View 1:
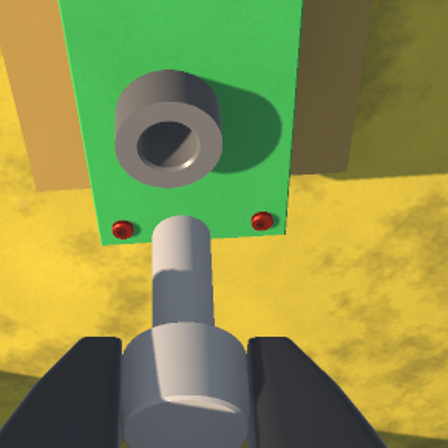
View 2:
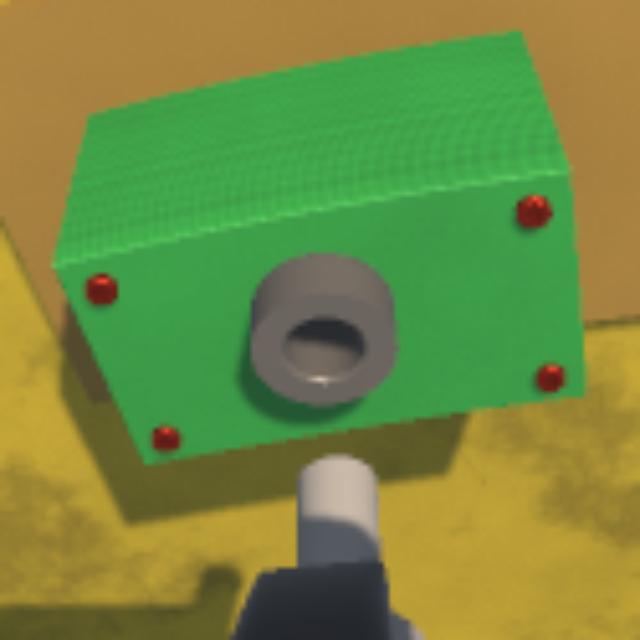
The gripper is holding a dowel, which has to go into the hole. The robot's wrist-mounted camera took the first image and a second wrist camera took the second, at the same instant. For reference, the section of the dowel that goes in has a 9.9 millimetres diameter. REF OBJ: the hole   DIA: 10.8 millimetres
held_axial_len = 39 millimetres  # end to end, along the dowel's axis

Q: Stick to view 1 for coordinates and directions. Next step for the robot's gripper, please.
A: Move the dowel 1.7 mm left and 0.7 mm away from the camera. Then slide it straight in.
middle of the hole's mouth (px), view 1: x=168, y=147
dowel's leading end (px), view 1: x=181, y=236
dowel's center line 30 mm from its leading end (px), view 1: x=184, y=381
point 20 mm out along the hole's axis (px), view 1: x=170, y=224
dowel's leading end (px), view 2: x=337, y=484
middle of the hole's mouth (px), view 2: x=324, y=351
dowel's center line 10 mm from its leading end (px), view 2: x=338, y=545
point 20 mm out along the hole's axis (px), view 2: x=328, y=455
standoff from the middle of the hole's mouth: 23.6 mm
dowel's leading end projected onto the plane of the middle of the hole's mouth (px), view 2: x=331, y=359
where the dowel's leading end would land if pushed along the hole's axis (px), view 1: x=177, y=143
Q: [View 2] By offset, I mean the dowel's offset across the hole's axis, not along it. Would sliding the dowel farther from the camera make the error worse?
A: Yes
